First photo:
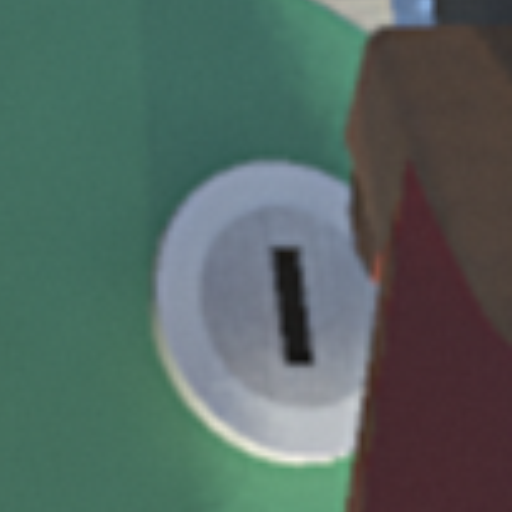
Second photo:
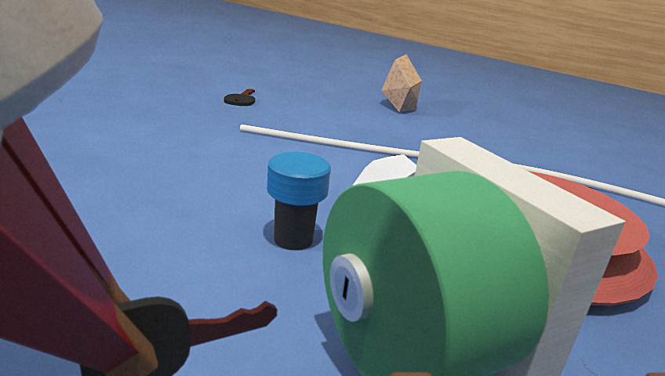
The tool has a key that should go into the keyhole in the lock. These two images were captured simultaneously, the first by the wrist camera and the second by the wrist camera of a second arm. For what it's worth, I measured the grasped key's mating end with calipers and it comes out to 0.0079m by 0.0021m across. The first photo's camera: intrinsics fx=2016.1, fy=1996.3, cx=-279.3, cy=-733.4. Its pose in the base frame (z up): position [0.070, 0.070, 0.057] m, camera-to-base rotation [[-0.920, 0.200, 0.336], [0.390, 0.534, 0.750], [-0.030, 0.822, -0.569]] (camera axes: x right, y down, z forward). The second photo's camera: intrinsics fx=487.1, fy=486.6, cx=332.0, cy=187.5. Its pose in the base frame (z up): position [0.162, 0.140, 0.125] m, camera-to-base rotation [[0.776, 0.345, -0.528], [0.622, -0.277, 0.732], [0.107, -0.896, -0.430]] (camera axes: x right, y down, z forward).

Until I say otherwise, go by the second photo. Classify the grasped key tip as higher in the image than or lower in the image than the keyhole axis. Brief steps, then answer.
Leading end at (275, 310), keyhole at (345, 288)
Gap along the axis ≈ 22.9 mm
Pushed straight in, it lands at (345, 292)
Its miss has a component of 4.0 px down in the image
Scale that way ≈ 3.34 px/mm
Offset = 4.0 / 3.34 = 1.2 mm
So: Lower
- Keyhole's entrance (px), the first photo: (291, 305)
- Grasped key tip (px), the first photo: (366, 232)
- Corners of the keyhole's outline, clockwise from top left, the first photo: (269, 246), (300, 247), (315, 366), (283, 365)
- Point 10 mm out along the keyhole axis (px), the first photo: (324, 285)
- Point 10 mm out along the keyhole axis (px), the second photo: (316, 295)
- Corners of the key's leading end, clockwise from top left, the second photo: (274, 304), (277, 309), (277, 316), (274, 311)
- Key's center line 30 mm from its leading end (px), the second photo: (166, 338)
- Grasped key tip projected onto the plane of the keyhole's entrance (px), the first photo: (287, 283)
